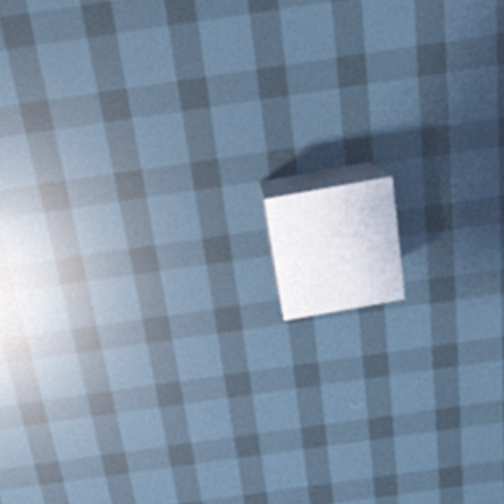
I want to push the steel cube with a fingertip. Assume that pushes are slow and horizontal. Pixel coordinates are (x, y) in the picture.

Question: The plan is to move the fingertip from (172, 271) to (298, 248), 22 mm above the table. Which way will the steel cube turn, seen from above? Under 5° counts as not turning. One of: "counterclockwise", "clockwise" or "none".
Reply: none

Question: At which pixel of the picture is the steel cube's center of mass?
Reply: (328, 237)

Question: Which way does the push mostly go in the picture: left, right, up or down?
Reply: right
